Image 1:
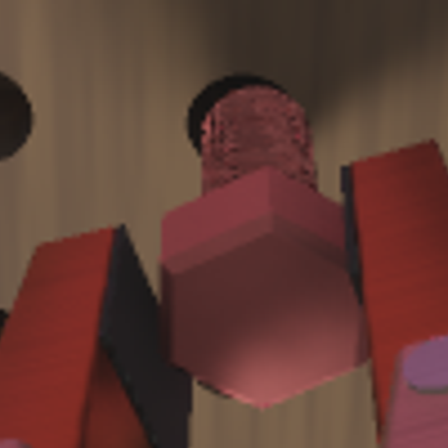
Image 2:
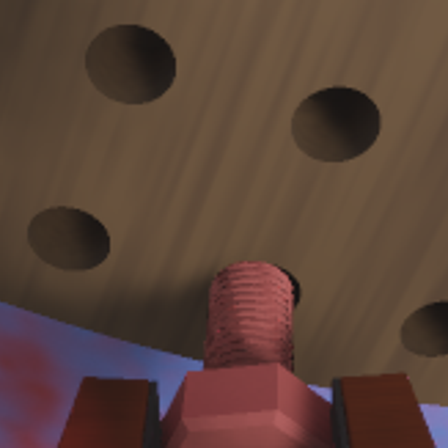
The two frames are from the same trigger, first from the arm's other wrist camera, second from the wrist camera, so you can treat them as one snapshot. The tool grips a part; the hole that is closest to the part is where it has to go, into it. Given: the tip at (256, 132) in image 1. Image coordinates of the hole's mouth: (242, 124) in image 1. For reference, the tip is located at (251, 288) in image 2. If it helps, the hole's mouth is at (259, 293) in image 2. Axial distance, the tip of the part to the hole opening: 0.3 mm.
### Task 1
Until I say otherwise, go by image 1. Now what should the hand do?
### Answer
Shift the part 1.3 mm to the left and 0.8 mm nearer to the camera. Then slide it straight in.
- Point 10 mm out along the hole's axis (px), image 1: (242, 178)
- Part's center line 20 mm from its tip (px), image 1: (262, 246)
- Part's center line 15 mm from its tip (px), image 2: (248, 368)
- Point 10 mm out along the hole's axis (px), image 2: (259, 344)
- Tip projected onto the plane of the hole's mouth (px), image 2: (251, 287)
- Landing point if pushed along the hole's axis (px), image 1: (256, 131)
